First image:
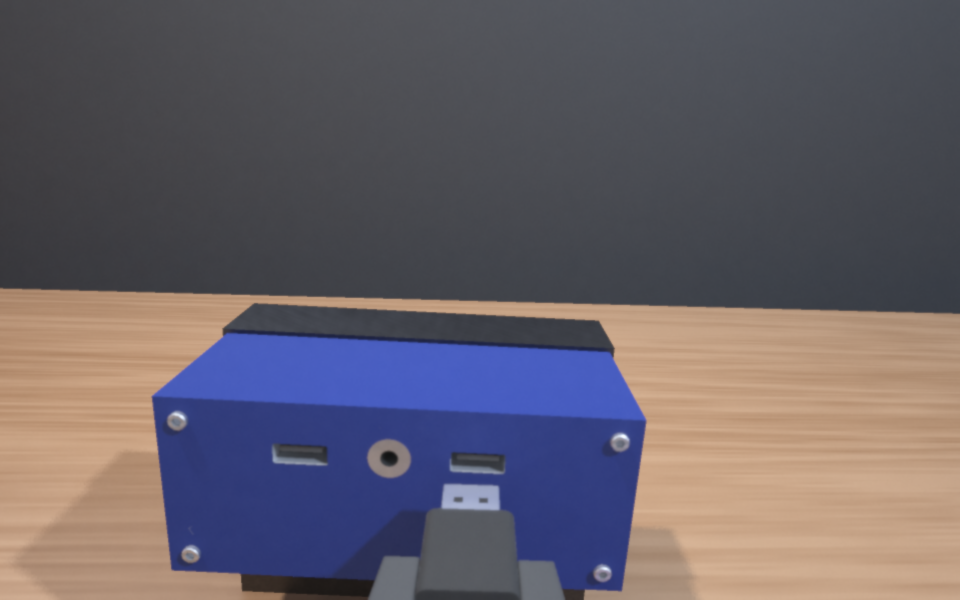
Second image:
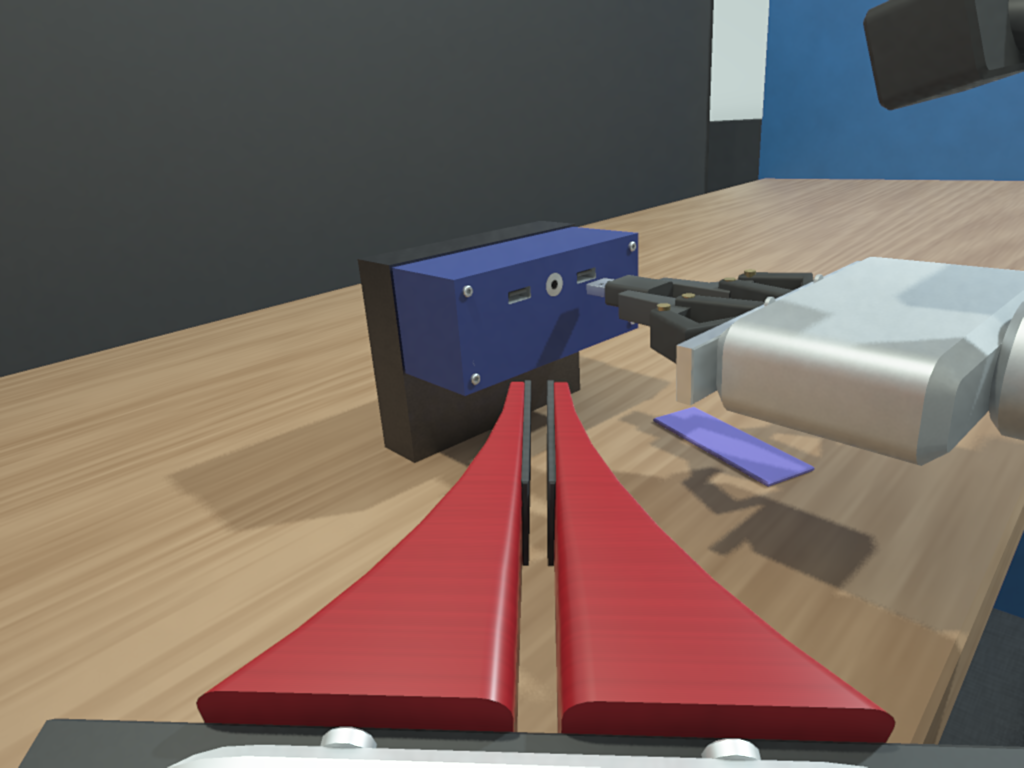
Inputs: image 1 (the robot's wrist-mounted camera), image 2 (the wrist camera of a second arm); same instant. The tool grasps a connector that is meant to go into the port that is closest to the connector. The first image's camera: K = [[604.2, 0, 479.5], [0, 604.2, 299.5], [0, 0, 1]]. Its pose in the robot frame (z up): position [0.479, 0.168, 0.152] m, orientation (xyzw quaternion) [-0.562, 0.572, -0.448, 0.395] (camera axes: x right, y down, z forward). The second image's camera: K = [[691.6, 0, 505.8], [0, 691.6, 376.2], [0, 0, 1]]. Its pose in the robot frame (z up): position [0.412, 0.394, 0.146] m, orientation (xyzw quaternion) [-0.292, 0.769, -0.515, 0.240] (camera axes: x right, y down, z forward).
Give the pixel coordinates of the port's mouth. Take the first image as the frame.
[477, 462]
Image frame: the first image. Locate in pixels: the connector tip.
[471, 493]
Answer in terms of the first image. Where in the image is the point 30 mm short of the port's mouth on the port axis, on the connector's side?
[476, 553]
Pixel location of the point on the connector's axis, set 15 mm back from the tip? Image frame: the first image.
[469, 538]
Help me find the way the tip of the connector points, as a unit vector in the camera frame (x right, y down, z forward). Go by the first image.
[0.01, -0.29, 0.96]
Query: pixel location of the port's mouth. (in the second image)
[586, 275]
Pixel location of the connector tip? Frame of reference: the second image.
[595, 286]
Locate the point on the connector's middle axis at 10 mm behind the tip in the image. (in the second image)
[613, 289]
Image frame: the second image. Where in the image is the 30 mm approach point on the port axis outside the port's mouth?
[641, 283]
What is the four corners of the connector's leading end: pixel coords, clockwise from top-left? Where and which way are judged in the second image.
[586, 284], [604, 278], [604, 288], [586, 294]
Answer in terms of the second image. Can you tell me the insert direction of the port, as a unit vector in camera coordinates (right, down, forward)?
[-0.67, -0.22, 0.71]
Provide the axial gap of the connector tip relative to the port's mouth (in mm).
6.2
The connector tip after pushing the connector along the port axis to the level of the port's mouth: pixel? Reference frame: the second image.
[584, 284]
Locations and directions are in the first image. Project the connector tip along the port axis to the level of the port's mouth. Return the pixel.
[471, 477]
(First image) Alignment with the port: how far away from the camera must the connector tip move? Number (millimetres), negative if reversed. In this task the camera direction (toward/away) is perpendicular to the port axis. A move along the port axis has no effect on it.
-3.8
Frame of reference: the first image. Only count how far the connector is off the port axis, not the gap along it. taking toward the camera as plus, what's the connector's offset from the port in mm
-3.8 mm
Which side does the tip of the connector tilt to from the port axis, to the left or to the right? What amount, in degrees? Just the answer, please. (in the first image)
0°
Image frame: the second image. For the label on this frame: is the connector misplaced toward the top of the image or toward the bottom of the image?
Bottom
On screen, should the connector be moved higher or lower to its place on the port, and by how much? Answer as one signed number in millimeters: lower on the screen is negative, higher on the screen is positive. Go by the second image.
+4.0 mm
